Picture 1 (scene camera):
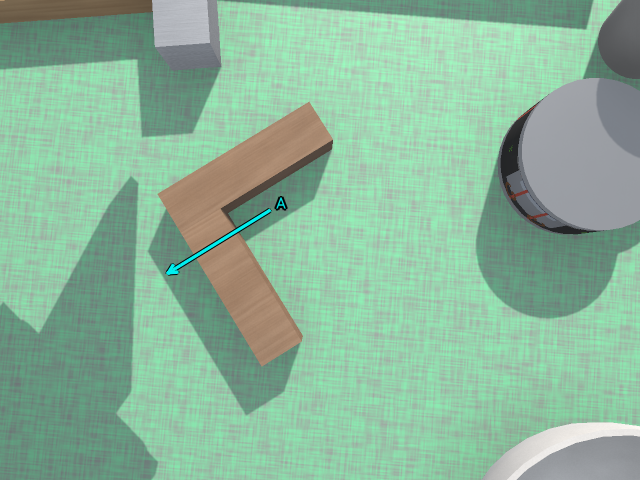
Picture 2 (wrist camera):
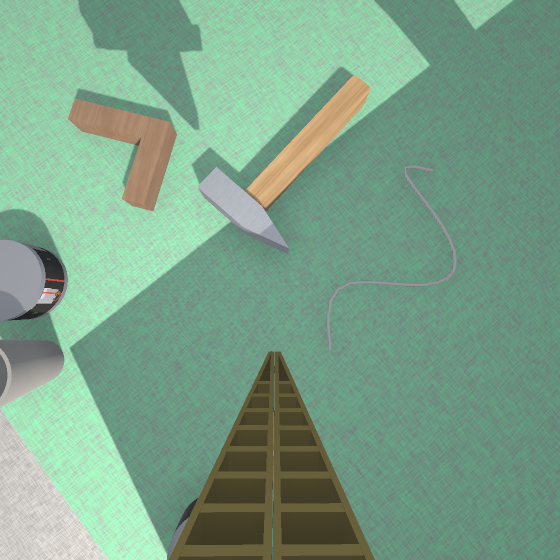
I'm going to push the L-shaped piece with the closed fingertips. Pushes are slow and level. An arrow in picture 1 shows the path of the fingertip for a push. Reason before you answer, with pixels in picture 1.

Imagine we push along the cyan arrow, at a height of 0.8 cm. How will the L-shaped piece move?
Center of mass: (246, 223)
Path: (269, 210) to (168, 272)
The line of the push goes through the center of mass.
That leaves almost no lever to turn it.
Answer: It slides along with almost no turn.
